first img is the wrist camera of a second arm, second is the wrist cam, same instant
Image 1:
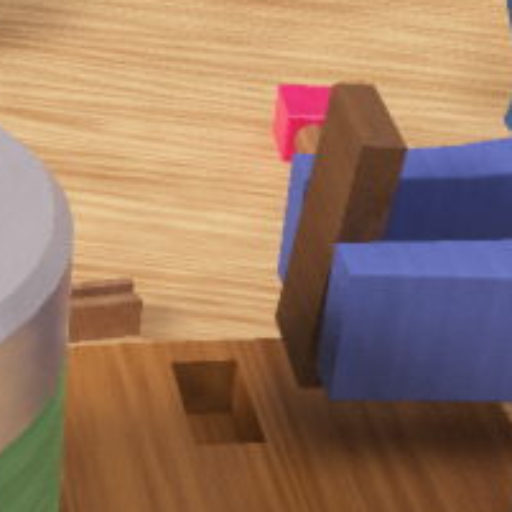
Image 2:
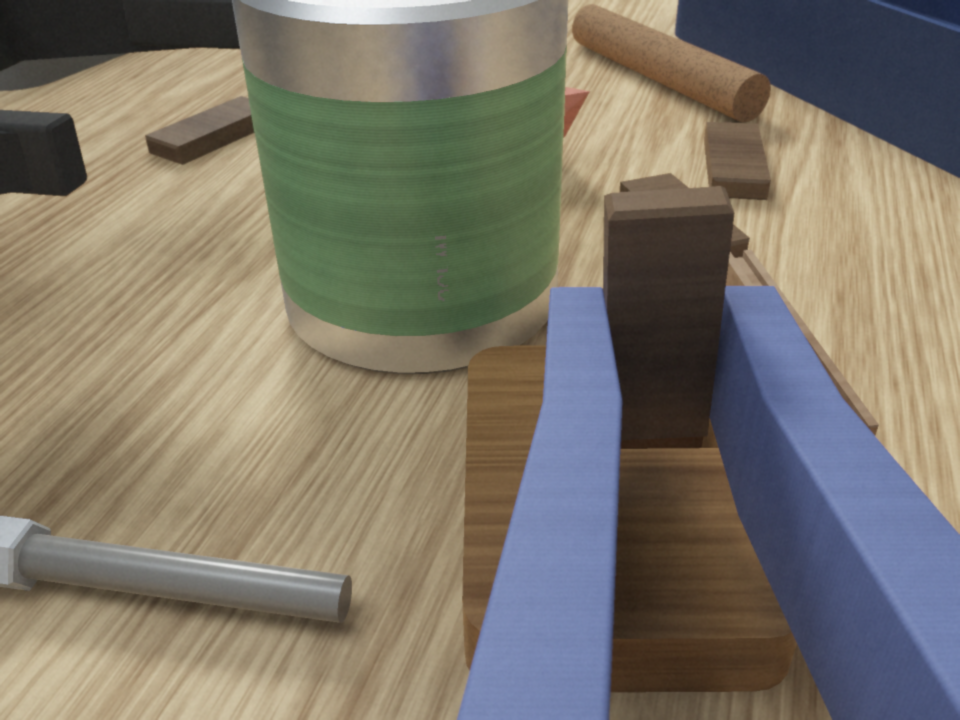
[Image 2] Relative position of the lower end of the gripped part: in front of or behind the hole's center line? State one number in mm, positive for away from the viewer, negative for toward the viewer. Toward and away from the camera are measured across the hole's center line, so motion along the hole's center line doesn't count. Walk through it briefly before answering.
Image 2: tip at (653,428), hole at (656,428)
Image 1: tip at (305,356), hole at (217,401)
Let g be the gap along the axis, d the offset away from image 2's camera, and s the offset to the right in image 2
s ≈ -0.5 mm
In image 2 it looks -0.1 mm out along the axis: 0.76 g + 0.65 d = -0.1
In image 1 it looks 11.8 mm across the axis (right is positive): -1.0 d - 0.04 s = 11.8
Solving: g = 9.9 mm, d = -11.8 mm
So: -11.8
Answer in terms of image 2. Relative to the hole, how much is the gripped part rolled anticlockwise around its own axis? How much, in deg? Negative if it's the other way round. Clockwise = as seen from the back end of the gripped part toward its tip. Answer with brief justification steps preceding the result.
Across its tip, its midline runs from (608,430) to (698,426)
Matched to the hole, that would run from (608,430) to (698,425)
So it's rolled about 1° clockwise
So: -1
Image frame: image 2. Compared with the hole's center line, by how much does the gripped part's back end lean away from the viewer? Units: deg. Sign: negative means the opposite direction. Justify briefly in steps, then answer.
If it were straight, the gripped part would be seen about 50° from end-on
It's seen about 45° from end-on
Its back end leans 50 - 45 = 5° toward the viewer, so its tip points away from the viewer
So: -5
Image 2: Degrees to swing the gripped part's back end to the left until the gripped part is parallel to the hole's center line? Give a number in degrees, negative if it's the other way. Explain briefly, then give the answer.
Tip at (653,428)
30 mm back along its center line: (663,270)
If it were straight, that would be at (674,260)
The difference has a component of 9.5 px to the left
At about 7.55 px/mm, that's 9.5 / 7.55 = 1.3 mm
Its back end leans asin(1.3 / 30) = 2° that way, so its tip points to the right
So: -2
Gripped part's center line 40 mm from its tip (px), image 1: (368,117)
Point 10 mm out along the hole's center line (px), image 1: (223,345)
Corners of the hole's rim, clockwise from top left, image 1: (170,362), (237,359), (266,442), (195,445)
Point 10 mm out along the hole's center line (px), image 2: (662,382)
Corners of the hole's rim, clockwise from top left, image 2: (595,409), (708,408), (720,448), (601,449)
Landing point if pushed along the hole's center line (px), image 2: (647,474)
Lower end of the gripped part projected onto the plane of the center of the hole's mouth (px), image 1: (297,411)
